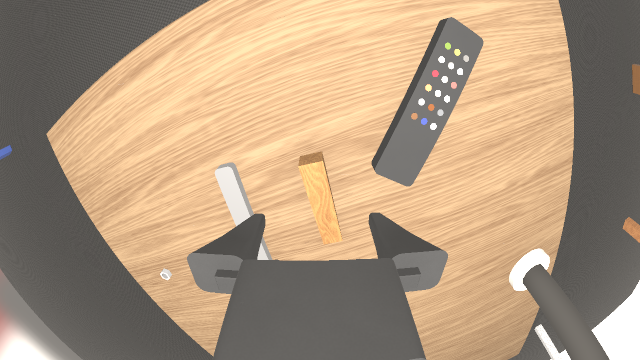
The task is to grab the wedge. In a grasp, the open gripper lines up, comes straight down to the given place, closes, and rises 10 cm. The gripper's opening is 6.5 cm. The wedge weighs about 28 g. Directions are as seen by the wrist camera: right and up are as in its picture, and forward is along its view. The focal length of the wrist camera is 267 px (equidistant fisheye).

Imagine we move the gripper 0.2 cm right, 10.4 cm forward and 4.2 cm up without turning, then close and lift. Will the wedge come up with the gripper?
Yes.
